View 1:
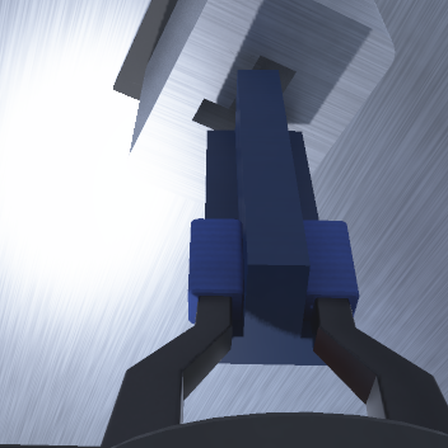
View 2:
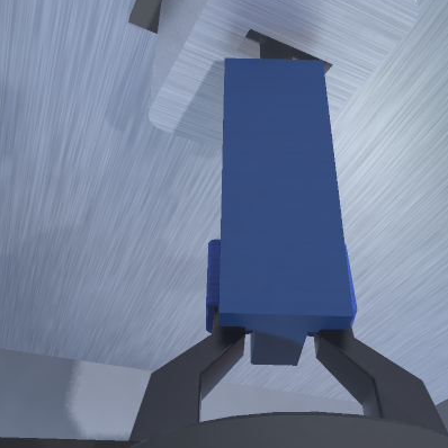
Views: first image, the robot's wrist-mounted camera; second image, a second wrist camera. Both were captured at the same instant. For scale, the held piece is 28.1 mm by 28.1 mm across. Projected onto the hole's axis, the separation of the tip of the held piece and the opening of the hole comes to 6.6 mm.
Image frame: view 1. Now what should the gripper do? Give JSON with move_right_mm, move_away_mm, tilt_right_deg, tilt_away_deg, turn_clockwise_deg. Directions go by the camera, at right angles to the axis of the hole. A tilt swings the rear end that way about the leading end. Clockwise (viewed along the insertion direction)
{"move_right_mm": 0.1, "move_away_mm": 0.1, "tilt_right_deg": -1, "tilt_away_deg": 2, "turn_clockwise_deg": 25}
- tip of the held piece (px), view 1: [255, 113]
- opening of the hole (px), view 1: [255, 102]
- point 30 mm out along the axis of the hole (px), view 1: [258, 160]
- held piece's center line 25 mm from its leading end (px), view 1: [259, 161]
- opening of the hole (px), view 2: [268, 81]
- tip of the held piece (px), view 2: [269, 95]
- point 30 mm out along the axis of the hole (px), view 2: [272, 151]
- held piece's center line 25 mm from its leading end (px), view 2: [272, 157]
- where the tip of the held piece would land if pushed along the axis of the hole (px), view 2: [268, 81]
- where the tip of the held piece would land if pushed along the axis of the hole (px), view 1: [254, 102]

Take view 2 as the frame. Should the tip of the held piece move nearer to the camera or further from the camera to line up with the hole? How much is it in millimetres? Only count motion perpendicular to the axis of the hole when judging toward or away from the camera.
0.1 mm nearer
